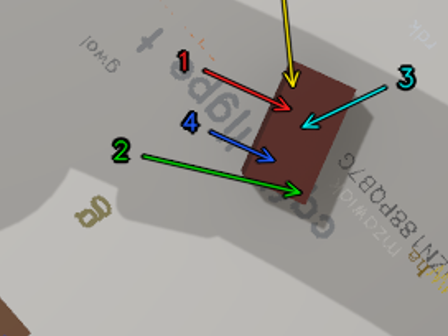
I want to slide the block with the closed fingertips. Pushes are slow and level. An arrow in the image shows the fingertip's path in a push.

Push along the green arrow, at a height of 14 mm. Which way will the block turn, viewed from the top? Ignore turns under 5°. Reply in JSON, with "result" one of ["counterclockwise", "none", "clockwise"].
{"result": "counterclockwise"}

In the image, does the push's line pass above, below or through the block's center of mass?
Below it

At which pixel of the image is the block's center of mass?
(297, 130)

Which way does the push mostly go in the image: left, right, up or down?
right
